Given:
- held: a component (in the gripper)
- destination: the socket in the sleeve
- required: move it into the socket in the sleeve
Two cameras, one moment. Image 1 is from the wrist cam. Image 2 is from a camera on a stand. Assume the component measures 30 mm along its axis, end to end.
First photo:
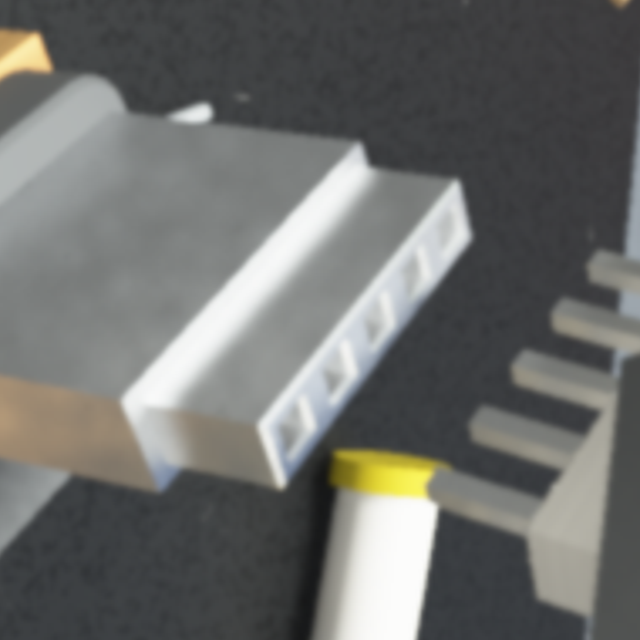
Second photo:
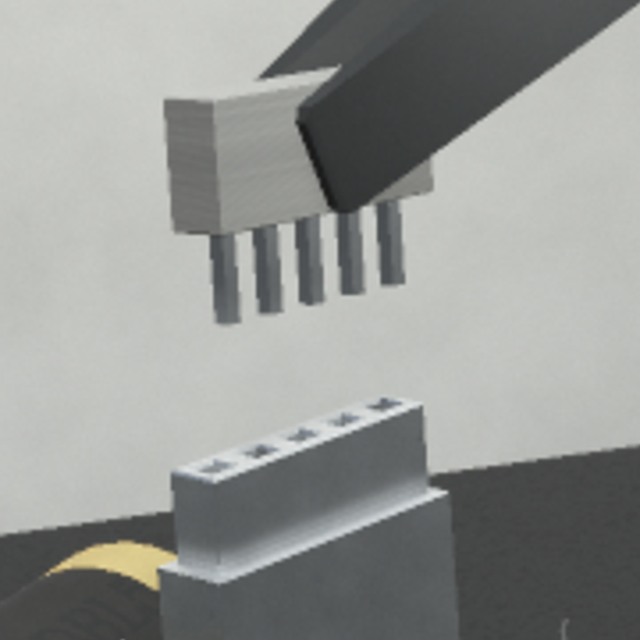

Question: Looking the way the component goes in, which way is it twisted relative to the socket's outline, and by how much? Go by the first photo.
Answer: Counterclockwise, 2°
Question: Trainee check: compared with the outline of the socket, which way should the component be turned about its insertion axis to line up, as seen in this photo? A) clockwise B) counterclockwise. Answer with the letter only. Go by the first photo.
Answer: A
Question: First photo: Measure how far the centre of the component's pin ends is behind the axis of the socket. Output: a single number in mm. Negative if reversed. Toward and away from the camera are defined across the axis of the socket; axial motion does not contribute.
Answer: -3.1
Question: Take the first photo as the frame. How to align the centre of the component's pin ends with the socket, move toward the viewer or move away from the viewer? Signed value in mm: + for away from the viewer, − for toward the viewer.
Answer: 3.1
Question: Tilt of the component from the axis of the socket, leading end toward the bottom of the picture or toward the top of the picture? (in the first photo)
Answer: up
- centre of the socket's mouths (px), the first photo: (379, 322)
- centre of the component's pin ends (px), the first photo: (519, 366)
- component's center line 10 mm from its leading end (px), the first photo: (612, 393)
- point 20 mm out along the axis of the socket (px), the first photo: (557, 352)
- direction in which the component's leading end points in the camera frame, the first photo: [-0.91, -0.22, 0.34]
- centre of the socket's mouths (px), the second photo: (299, 435)
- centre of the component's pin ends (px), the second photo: (312, 303)
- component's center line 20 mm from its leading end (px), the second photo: (302, 155)
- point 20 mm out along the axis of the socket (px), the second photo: (288, 292)
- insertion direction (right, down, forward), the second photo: [0.05, 0.96, 0.28]
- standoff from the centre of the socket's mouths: 17.7 mm
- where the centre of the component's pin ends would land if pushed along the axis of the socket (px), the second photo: (321, 429)
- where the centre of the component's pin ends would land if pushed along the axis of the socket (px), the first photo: (360, 338)
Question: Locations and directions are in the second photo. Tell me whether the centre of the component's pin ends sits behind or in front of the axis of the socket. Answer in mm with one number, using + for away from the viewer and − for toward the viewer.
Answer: 2.0
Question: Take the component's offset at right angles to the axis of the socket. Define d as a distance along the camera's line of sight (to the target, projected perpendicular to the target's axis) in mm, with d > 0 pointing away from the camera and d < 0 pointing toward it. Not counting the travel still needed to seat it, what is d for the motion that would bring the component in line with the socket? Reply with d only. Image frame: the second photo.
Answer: -2.0
